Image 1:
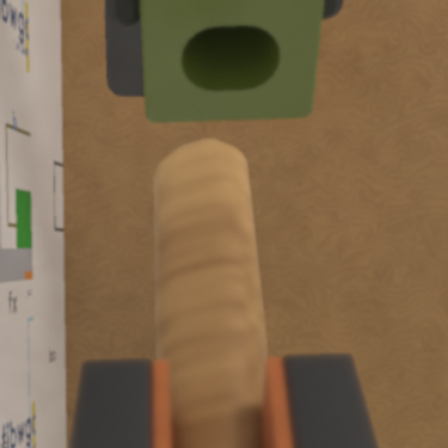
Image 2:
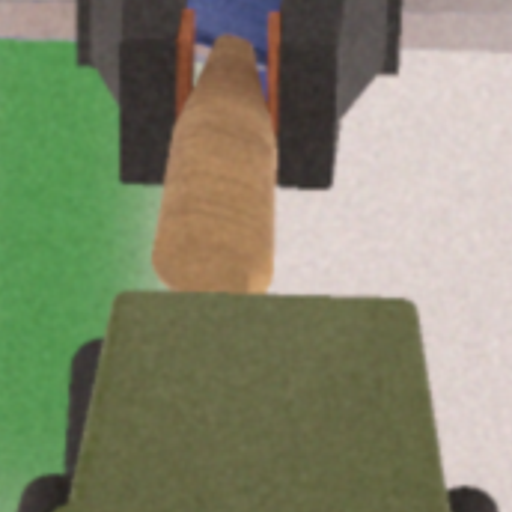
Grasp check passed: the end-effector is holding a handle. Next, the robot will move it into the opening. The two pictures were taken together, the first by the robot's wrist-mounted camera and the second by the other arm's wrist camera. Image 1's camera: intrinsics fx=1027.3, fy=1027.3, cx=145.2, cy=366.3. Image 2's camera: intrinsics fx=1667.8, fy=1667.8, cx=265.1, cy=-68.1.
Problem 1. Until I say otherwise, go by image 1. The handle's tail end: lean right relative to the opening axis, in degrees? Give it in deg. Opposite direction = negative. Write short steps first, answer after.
Leading end at (199, 157)
50 mm back along its center line: (215, 415)
If it were straight, that would be at (215, 415)
The difference has a component of 0.0 px left
At about 8.37 px/mm, that's 0.0 / 8.37 = 0.0 mm
Its tail end leans asin(0.0 / 50) = 0° that way
Answer: 0

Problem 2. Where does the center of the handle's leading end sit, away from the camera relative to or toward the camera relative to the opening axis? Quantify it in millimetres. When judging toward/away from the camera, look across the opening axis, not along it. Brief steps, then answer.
Leading end at (199, 157), opening at (230, 59)
Gap along the axis ≈ 24.3 mm
Pushed straight in, it lands at (194, 67)
Its miss has a component of 4.4 px away from the camera
Scale that way ≈ 5.26 px/mm
Offset = 4.4 / 5.26 = 0.8 mm
Answer: Away, 0.8 mm

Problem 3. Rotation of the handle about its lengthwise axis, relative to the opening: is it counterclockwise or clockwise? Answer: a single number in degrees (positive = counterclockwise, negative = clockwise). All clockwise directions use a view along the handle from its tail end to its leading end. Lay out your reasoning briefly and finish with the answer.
Across its leading end, its midline runs from (173, 164) to (226, 149)
Matched to the opening, that would run from (172, 158) to (227, 156)
So it's rolled about 18° counterclockwise
Answer: 18

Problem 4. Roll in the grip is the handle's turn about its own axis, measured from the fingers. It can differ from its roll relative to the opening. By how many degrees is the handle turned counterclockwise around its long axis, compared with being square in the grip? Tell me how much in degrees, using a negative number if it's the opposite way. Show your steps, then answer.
Across its leading end, its midline runs from (173, 164) to (226, 149)
Square in the fingers, that would run from (172, 158) to (227, 156)
So it's rolled about 18° counterclockwise
Answer: 18

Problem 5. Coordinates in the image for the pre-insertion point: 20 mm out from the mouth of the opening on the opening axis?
(238, 131)

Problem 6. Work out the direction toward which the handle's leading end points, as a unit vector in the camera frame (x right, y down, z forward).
[0.00, -0.75, 0.66]

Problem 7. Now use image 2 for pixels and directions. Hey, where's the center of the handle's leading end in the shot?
(211, 279)

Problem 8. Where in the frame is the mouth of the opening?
(262, 409)

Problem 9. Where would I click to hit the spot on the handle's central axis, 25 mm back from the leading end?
(220, 187)

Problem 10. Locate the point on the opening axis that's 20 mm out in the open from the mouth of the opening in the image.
(265, 310)

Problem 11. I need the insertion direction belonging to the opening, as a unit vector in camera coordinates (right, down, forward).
[-0.01, 0.26, -0.97]

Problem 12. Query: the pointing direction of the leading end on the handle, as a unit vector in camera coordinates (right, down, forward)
[-0.01, 0.26, -0.97]

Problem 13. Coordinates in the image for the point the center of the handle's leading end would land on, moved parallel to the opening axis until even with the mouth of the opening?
(200, 395)

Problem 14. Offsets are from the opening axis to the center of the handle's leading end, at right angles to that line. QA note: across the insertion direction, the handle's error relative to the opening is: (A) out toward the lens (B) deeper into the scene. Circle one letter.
A

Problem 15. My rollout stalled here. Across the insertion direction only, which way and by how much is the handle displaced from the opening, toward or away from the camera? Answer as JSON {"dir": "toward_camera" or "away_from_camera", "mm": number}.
{"dir": "toward_camera", "mm": 1.1}
